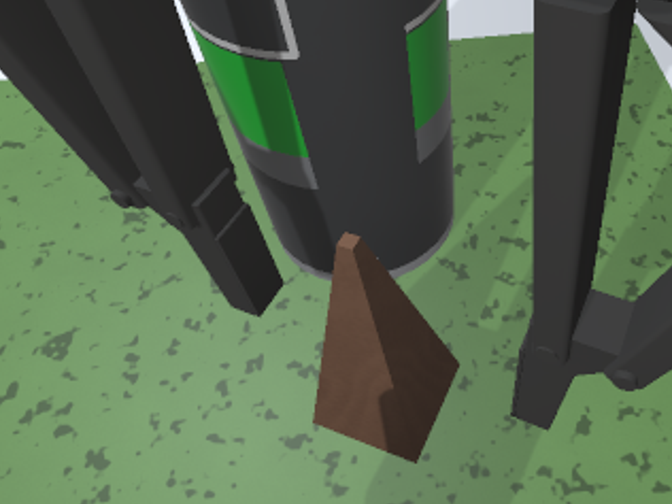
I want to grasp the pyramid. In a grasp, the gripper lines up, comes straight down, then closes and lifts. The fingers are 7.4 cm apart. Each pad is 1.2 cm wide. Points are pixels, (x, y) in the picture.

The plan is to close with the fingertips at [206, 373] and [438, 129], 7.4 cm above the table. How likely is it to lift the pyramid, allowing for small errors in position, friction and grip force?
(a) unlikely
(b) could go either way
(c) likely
b
